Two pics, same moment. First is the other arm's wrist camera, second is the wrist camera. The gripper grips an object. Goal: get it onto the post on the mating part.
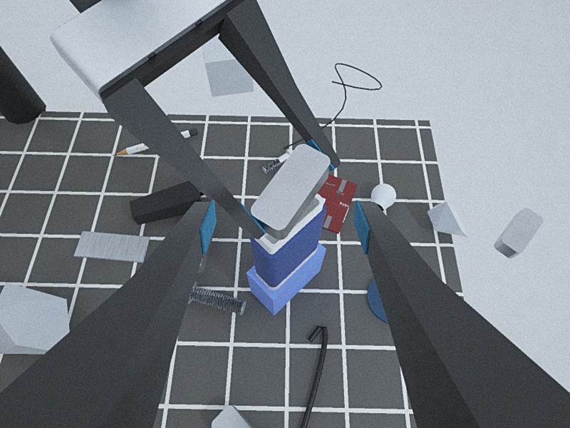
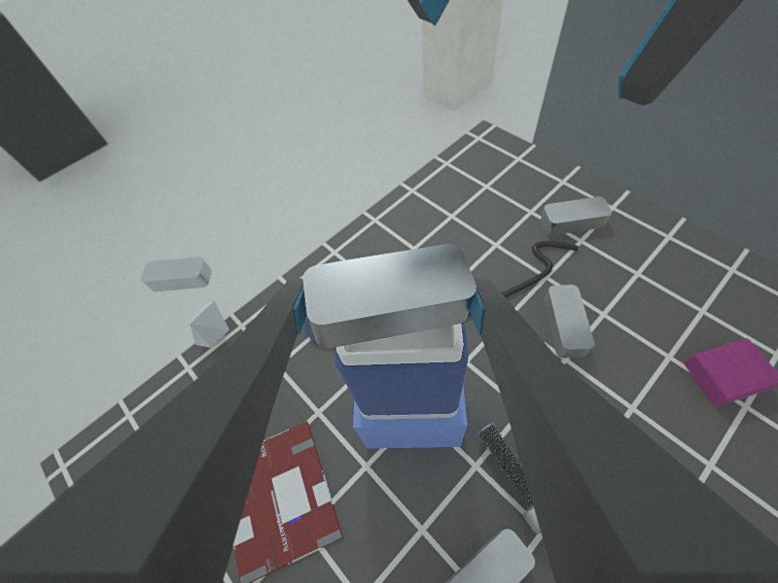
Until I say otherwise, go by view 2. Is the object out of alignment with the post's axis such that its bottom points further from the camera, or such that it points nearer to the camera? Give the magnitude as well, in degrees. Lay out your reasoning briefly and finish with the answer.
If it were straight, the object would be seen about 30° from end-on
It's seen about 30° from end-on
Its rear end leans 30 - 30 = 0°
So: 0°
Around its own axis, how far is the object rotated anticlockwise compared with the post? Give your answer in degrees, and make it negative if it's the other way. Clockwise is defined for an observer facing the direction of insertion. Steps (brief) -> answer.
Across its bottom, its midline runs from (313, 322) to (461, 295)
Matched to the post, that would run from (313, 308) to (464, 308)
So it's rolled about 12° anticlockwise
So: 12
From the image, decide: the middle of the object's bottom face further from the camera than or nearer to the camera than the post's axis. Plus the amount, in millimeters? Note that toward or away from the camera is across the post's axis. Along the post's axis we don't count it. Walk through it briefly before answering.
View 2: bottom at (388, 308), post at (398, 331)
View 1: bottom at (291, 197), post at (289, 215)
Let g be the gap along the axis, d the offset away from view 2's camera, and s the offset to the right in view 2
s ≈ -2.5 mm
In view 2 it looks 9.8 mm out along the axis: 0.44 g + 0.9 d + 0.01 s = 9.8
In view 1 it looks 12.1 mm out along the axis: 0.45 g - 0.51 d - 0.74 s = 12.1
Solving: g = 22.6 mm, d = -0.1 mm
So: 0.1 mm nearer
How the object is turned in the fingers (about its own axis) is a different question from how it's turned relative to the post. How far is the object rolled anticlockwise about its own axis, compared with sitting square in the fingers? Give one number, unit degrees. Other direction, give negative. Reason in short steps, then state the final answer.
Across its bottom, its midline runs from (313, 322) to (461, 295)
Square in the fingers, that would run from (313, 308) to (464, 308)
So it's rolled about 12° anticlockwise
So: 12
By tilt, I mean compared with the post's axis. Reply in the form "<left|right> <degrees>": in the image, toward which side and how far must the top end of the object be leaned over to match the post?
left 5
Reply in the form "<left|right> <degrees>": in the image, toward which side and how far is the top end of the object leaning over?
right 5
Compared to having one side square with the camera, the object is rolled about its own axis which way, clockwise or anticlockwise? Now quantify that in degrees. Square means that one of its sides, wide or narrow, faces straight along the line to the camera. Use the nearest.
12° anticlockwise
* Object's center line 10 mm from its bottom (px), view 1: (291, 191)
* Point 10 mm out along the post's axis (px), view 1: (289, 208)
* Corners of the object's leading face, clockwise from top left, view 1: (300, 156), (331, 173), (282, 243), (250, 223)
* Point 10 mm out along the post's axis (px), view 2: (397, 321)
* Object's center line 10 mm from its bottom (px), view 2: (388, 295)
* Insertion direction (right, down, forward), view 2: [0.09, 0.52, 0.85]
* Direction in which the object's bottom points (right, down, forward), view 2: [0.00, 0.54, 0.84]
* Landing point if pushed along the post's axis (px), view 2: (393, 333)
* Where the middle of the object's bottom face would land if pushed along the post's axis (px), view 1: (291, 212)
